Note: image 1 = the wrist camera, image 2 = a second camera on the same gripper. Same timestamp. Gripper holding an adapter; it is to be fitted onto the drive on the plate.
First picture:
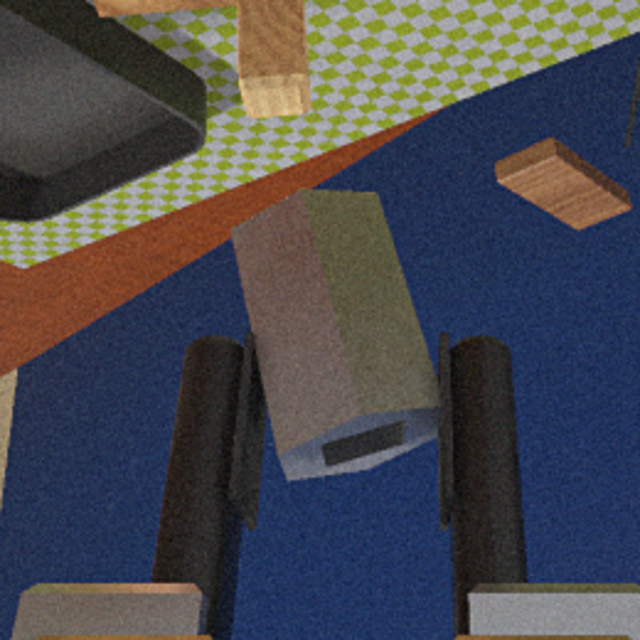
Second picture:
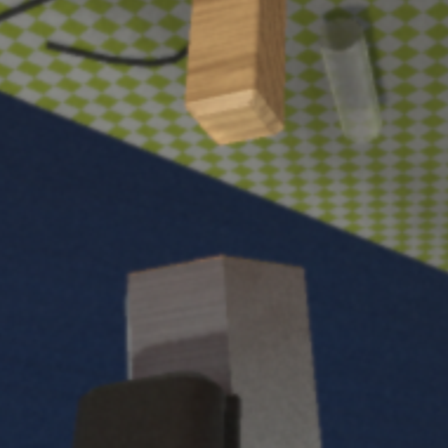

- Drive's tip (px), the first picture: (276, 102)
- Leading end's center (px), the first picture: (307, 230)
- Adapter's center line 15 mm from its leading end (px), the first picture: (334, 331)
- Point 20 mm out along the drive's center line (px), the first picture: (280, 228)
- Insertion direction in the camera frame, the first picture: [-0.11, -0.84, 0.54]
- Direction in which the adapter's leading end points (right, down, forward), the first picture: [-0.28, -0.78, 0.55]
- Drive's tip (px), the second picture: (234, 125)
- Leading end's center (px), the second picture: (212, 283)
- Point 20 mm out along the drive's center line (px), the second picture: (227, 277)
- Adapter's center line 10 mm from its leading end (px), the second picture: (217, 369)
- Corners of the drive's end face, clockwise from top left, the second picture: (190, 115), (251, 102), (276, 136), (218, 147)
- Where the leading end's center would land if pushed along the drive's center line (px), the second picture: (219, 144)
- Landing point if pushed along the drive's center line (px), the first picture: (301, 113)

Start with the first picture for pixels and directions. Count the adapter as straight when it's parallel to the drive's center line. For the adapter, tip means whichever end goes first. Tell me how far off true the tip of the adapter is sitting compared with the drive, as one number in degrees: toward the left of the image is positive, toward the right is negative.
10°

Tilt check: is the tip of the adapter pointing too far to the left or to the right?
left

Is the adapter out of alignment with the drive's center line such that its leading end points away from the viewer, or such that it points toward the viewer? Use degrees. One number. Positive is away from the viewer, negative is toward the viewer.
3

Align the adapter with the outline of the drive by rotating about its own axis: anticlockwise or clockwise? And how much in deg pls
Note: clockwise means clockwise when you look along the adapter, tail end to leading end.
1° anticlockwise

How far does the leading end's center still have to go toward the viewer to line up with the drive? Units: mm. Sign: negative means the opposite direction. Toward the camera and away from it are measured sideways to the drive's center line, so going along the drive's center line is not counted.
3.2

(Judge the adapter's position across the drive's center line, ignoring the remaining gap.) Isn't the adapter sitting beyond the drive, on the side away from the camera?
Yes

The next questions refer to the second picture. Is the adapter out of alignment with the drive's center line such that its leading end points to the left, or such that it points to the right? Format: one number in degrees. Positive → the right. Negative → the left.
-7

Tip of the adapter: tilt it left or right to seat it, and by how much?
Right by 7°
